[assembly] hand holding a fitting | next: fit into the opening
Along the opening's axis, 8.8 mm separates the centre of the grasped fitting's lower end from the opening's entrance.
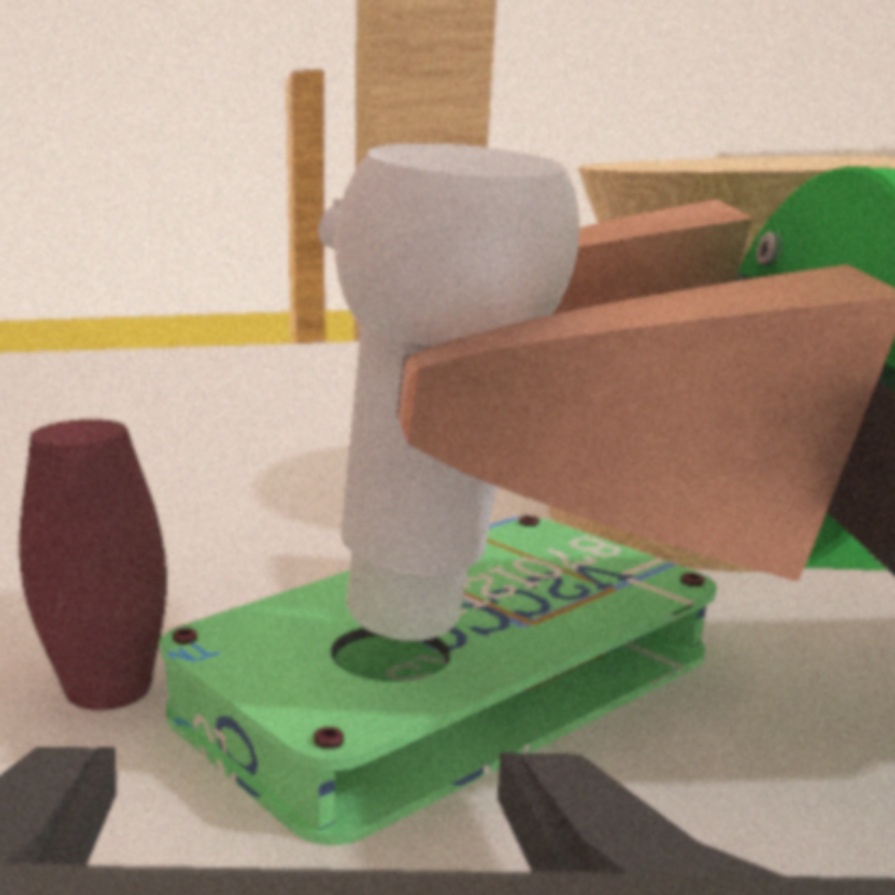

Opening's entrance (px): (390, 651)
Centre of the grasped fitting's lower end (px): (402, 609)
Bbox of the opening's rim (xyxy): [334, 626, 446, 679]
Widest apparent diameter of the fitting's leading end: 108 px
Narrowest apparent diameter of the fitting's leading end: 57 px
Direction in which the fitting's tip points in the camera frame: [-0.05, 0.84, 0.53]
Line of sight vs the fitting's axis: 58°
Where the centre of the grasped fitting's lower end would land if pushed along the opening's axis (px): (400, 654)
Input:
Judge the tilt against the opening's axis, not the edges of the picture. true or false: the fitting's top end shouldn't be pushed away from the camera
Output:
false
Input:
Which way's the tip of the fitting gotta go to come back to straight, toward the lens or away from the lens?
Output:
Toward
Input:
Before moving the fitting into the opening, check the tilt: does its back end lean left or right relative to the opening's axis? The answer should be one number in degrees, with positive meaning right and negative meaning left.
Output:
+5
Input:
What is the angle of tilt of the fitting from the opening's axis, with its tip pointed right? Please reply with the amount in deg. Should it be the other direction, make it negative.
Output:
-5
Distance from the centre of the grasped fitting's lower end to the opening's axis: 2 mm
